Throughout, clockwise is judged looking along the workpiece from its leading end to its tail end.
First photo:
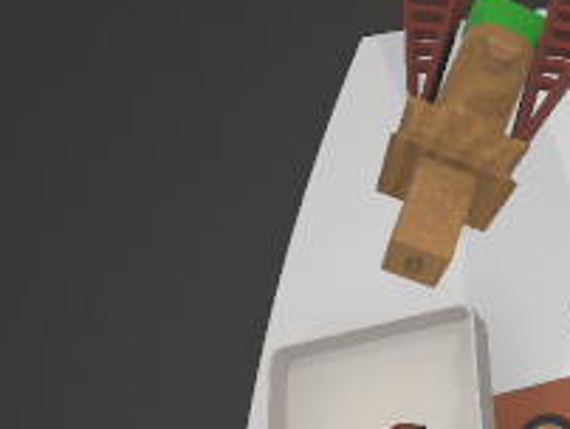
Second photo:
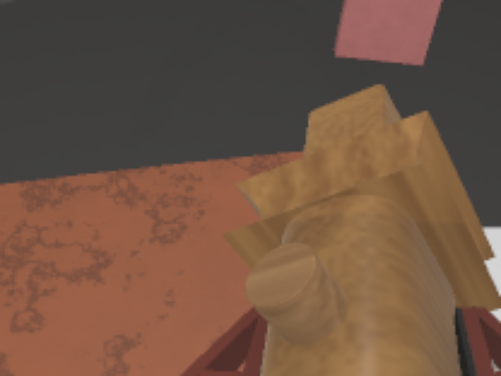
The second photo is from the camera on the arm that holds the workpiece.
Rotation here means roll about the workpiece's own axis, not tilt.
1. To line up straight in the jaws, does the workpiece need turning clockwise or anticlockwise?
Anticlockwise

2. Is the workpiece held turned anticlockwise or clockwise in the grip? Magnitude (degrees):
Clockwise, 25°
